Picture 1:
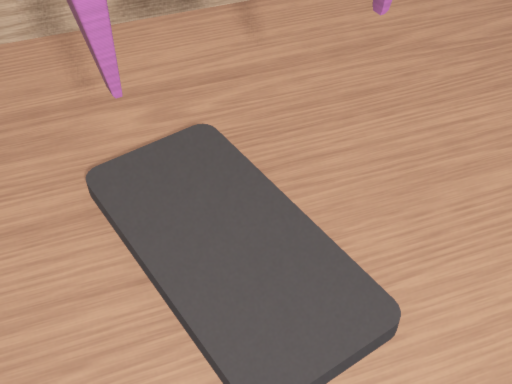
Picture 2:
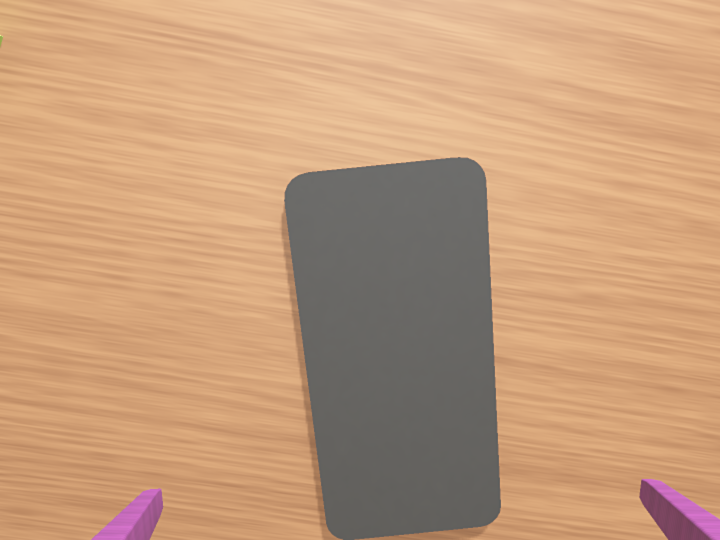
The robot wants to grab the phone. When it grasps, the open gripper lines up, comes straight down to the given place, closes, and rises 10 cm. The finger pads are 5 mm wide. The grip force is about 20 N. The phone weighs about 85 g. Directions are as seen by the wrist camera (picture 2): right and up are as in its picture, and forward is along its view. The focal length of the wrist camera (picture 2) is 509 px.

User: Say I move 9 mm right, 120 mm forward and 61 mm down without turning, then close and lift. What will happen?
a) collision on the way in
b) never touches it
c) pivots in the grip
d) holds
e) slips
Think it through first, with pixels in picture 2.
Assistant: Open fingertips: [292, 515] and [509, 511]
Their height above the table: 5 mm
Way in: clear.
The fingers overlap it by 5 mm from their tips.
Width at the pads: 73 mm
Once gripped, the pads press on it about 15° from head-on.
Weight: about 85 g
Center of mass: [399, 359], 71 mm horizontally from the middle of where it's gripped
The pads can hold that.
Answer: d

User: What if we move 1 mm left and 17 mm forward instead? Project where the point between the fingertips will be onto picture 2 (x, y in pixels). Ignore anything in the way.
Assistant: [393, 460]

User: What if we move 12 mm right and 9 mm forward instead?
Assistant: [456, 474]
